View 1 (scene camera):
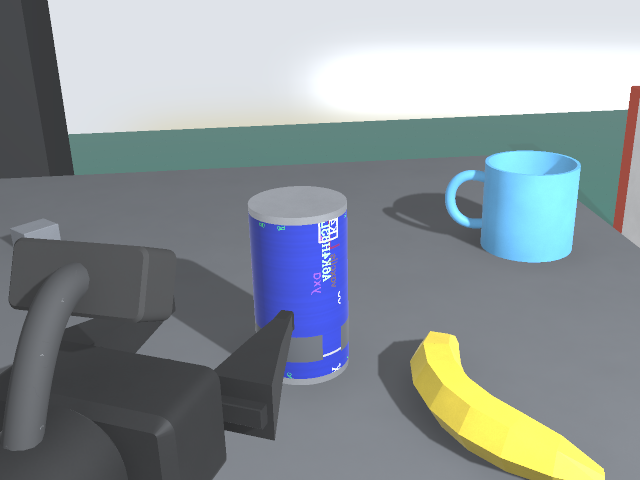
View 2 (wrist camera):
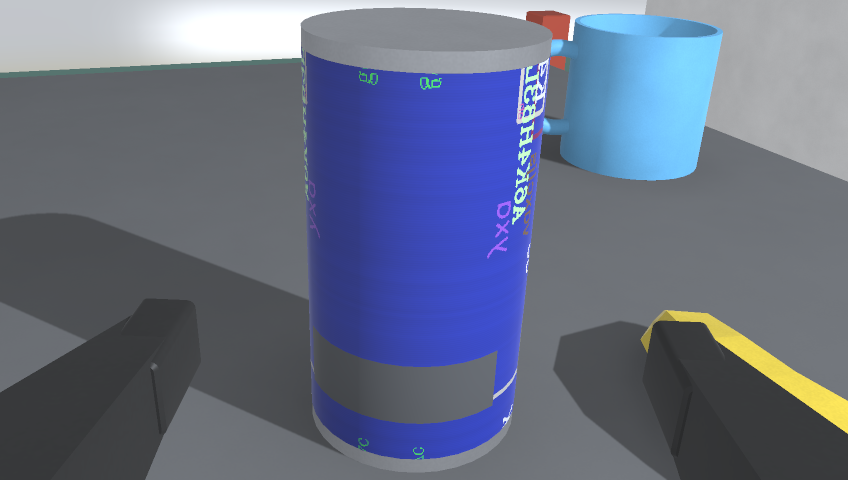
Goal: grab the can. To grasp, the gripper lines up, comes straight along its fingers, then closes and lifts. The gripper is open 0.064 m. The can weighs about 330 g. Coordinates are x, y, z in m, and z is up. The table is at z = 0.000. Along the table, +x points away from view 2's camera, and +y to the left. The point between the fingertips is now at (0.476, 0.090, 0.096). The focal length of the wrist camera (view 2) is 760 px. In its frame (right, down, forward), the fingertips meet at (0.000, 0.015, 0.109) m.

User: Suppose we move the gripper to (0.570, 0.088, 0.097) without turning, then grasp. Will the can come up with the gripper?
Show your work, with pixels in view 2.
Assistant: Open fingertips: (308, 137) and (560, 147)
Their height above the table: 0.097 m
Way in: clear.
The fingers overlap it by 0.013 m from their tips.
They meet a corner or a slope.
That's too steep for friction to hold.
Answer: No

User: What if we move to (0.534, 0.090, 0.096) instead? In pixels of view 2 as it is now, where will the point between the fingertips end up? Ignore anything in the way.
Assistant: (423, 195)

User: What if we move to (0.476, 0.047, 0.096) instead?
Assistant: (726, 352)
